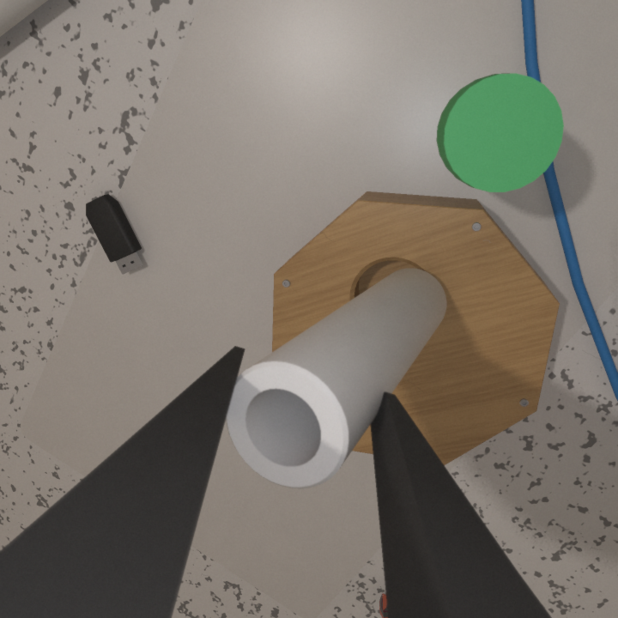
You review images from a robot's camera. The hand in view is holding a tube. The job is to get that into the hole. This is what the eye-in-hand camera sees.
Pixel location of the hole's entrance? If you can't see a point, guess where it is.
(392, 299)

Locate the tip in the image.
(410, 302)

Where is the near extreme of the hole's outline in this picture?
(398, 261)

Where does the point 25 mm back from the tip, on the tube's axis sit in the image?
(397, 315)

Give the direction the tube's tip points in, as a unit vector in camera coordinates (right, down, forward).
[0.39, -0.23, 0.89]

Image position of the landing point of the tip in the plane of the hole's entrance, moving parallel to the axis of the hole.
(411, 299)

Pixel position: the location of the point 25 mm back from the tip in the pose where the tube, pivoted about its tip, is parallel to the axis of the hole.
(408, 320)

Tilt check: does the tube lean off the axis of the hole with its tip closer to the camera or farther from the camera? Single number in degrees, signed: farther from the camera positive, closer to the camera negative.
3.2

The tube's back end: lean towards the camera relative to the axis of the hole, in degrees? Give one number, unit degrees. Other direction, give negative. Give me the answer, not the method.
3.2

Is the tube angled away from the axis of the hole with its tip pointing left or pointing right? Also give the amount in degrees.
11.4 deg right

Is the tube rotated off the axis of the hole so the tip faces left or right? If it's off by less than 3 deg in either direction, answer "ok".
right

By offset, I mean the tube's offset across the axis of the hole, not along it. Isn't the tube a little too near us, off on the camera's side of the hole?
Yes

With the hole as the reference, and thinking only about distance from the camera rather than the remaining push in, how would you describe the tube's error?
Closer to the camera than the target

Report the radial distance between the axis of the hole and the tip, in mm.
9
